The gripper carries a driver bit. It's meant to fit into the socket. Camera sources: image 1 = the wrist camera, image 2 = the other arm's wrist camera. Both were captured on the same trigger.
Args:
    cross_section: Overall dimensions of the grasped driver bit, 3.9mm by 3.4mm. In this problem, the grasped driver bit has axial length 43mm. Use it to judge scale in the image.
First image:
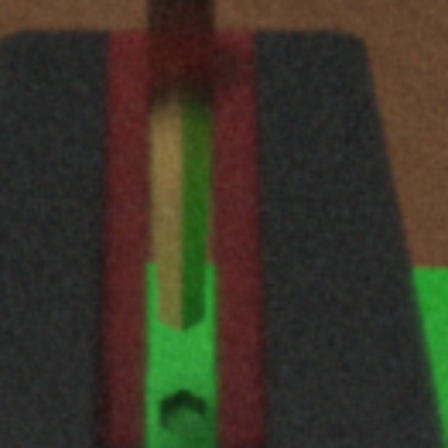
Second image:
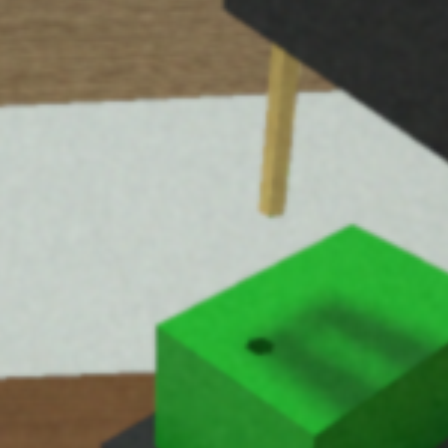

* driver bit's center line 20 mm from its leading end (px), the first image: (181, 180)
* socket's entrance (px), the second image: (260, 346)
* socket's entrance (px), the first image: (182, 413)
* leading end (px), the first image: (181, 309)
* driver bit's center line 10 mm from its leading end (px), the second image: (278, 142)
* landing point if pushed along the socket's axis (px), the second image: (259, 346)
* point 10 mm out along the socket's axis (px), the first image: (182, 373)
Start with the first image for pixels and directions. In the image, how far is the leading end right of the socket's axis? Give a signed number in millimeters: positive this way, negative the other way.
-0.1
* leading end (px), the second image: (271, 211)
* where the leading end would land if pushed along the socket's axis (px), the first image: (181, 412)
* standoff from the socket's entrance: 23.1 mm
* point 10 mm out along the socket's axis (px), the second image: (265, 291)
